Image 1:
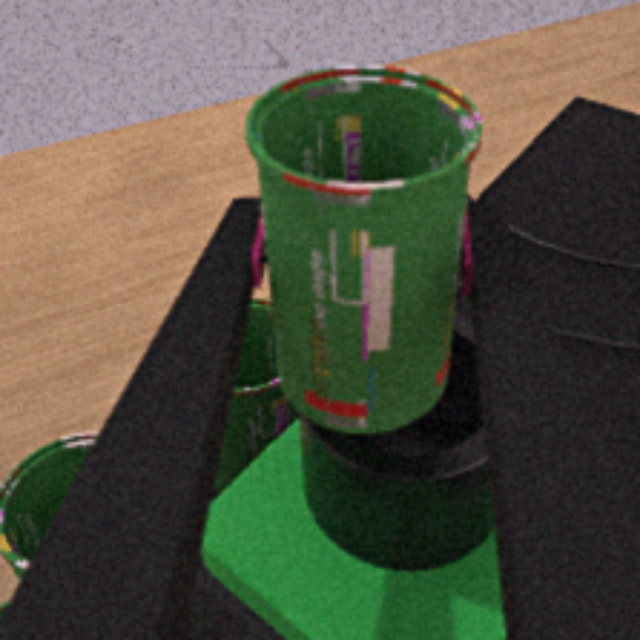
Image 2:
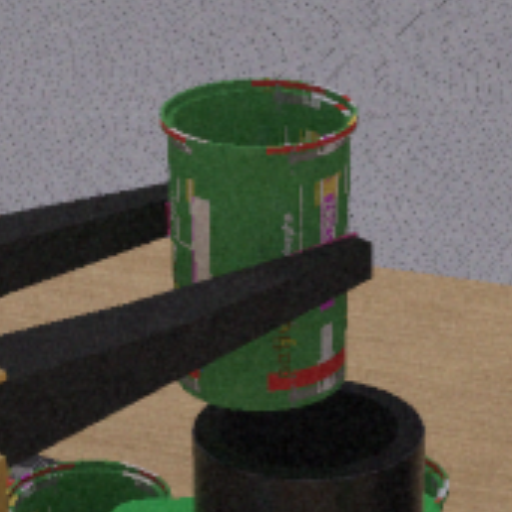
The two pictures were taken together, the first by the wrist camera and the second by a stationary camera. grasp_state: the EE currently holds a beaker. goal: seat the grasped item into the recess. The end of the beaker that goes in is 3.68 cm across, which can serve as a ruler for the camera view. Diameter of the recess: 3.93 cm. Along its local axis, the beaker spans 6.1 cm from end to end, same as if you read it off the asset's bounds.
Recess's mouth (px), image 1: x=408, y=380
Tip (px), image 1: x=362, y=362
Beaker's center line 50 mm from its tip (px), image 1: x=363, y=171
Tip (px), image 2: x=261, y=373
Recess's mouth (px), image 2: x=308, y=426
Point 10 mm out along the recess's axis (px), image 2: x=308, y=385
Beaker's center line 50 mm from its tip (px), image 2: x=259, y=161
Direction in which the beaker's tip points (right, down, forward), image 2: [0.01, 0.91, 0.42]
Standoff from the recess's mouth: 10.6 mm
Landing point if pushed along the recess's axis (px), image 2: x=261, y=417
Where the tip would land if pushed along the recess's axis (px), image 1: x=362, y=395

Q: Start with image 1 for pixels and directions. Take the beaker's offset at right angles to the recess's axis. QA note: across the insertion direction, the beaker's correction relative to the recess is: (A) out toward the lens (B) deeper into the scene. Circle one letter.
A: B

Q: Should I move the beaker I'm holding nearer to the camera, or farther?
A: I should move it farther.

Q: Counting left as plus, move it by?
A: -10.3 mm

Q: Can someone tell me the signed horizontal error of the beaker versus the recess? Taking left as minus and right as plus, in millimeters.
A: -10.3 mm
